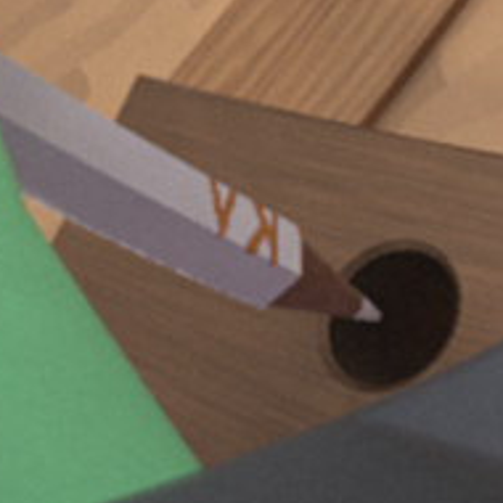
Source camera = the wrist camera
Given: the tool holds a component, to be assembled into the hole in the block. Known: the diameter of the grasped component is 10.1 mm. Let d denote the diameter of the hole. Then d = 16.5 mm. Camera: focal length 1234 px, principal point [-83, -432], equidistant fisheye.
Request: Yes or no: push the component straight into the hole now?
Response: Yes. It's lined up and straight, so guide it straight in.
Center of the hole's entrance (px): [386, 315]
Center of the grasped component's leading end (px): [376, 316]
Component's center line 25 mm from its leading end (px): [252, 256]
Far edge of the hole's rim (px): [334, 290]
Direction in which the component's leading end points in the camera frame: [0.71, 0.62, 0.33]
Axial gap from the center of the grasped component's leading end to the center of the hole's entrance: 2.0 mm
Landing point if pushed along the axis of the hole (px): [385, 320]
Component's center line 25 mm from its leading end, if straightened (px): [252, 256]
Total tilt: 0 degrees
